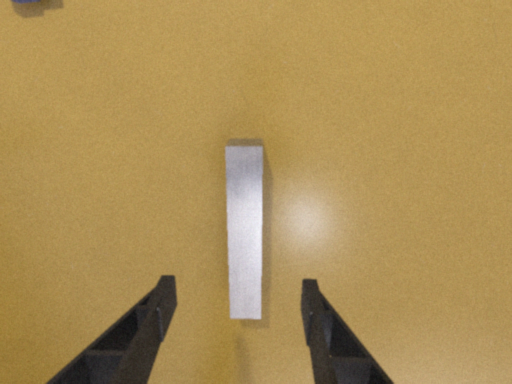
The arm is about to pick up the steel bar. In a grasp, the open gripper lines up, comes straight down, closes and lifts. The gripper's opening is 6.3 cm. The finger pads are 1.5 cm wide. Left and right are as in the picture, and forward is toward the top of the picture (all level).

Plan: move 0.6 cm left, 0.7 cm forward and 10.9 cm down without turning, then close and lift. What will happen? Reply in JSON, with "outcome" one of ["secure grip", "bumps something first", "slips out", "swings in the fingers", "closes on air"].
{"outcome": "secure grip"}
